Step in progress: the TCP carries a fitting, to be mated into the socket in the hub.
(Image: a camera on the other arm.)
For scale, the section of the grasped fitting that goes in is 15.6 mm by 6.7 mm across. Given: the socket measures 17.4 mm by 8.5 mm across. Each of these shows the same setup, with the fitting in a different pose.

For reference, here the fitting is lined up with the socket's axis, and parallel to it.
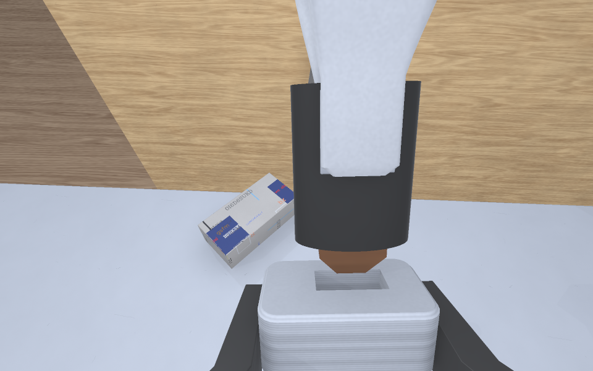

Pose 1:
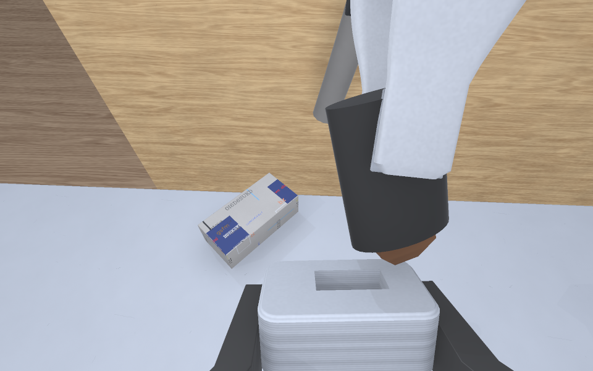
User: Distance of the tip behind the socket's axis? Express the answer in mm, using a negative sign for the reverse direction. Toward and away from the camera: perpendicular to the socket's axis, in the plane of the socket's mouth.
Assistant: 10.7
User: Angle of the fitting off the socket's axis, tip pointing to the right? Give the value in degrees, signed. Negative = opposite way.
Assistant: 10
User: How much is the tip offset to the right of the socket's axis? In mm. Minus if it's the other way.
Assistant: 13.1
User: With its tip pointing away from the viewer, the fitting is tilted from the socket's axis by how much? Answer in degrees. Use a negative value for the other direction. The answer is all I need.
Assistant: 10
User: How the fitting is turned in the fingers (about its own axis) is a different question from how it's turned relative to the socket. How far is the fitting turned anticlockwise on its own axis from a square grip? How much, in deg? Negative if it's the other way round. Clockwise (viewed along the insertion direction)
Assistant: 12

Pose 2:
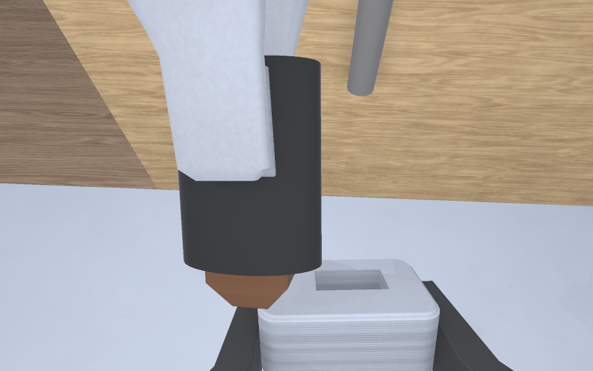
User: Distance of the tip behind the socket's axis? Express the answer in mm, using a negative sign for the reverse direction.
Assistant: -16.6
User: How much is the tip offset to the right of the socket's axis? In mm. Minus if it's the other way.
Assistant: -21.4
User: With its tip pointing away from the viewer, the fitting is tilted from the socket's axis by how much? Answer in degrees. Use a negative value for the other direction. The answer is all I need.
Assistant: -9
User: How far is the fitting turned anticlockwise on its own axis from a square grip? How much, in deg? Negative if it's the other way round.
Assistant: 0

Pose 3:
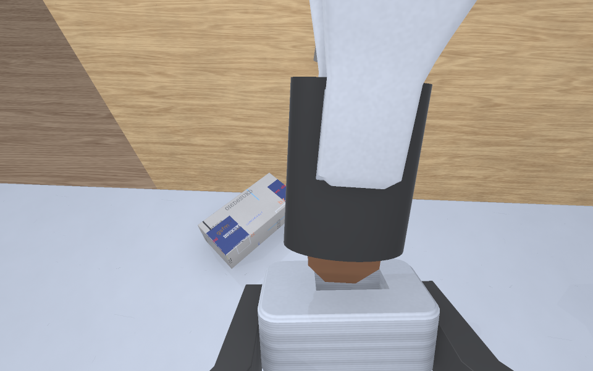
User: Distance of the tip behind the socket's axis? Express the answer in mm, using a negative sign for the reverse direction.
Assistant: -4.7
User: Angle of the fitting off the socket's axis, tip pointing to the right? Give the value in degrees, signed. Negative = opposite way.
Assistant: -5
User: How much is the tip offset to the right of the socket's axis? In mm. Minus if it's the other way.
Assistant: -2.5
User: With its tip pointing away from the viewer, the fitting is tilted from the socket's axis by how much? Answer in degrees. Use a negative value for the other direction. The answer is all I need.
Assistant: 0
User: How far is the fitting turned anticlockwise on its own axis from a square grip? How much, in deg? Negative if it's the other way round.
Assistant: -1

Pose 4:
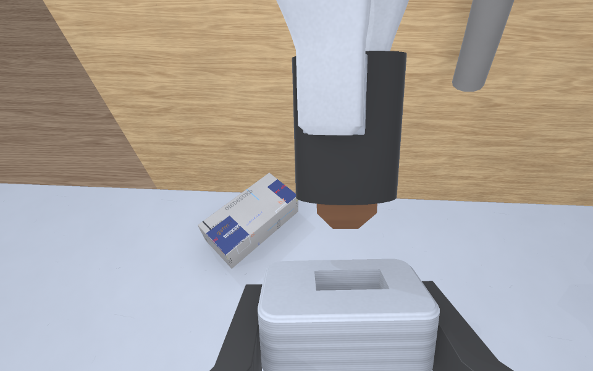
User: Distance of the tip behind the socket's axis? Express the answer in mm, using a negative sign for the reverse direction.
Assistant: 10.9
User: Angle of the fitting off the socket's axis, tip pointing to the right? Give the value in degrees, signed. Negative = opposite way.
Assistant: 0
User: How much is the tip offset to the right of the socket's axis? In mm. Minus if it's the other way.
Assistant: -1.6
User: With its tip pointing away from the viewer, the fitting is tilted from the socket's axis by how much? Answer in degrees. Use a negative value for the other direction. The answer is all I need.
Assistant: 0
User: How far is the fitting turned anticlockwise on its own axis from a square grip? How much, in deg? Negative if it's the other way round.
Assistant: 25

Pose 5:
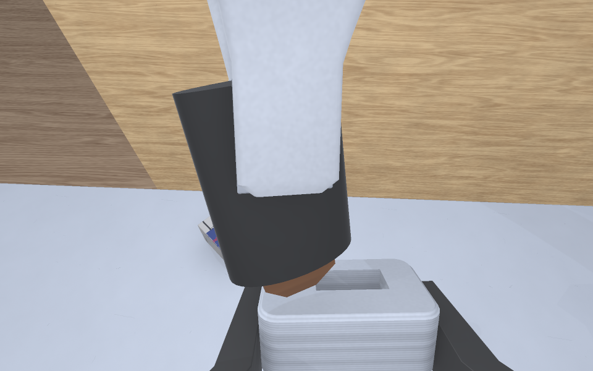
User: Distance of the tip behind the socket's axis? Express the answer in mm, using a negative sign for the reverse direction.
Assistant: -9.6
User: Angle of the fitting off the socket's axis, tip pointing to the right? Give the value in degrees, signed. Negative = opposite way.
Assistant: 6
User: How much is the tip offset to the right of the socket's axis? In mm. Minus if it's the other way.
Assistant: -11.9
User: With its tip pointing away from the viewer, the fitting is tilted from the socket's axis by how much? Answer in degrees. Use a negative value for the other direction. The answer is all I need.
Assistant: 9
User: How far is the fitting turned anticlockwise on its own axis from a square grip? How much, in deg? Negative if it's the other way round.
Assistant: 8

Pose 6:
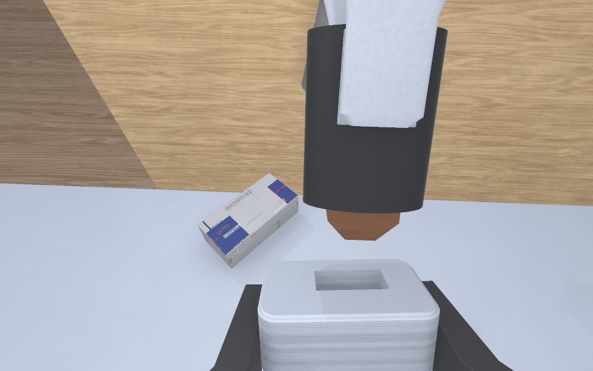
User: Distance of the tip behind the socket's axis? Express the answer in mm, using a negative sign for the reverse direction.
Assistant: -0.9
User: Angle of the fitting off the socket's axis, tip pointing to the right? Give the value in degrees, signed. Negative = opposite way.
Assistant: -3
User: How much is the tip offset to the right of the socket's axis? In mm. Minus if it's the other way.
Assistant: 1.9
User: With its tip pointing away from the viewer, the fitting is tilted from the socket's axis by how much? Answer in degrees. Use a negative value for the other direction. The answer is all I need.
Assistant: -1
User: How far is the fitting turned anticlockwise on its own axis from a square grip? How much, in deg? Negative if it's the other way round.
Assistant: -4

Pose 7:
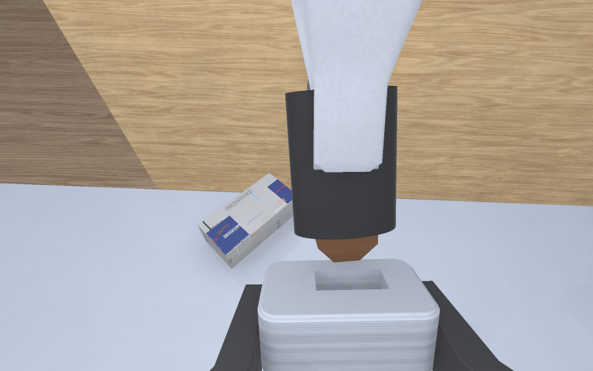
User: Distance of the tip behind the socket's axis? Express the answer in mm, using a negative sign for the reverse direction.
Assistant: 6.8
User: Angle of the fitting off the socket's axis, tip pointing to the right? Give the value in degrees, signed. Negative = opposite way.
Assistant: 3
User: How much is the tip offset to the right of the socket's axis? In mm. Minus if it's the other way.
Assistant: -1.2
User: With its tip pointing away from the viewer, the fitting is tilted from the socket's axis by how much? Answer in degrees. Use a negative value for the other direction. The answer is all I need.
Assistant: -3
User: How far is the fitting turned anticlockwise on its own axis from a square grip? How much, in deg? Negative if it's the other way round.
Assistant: 4
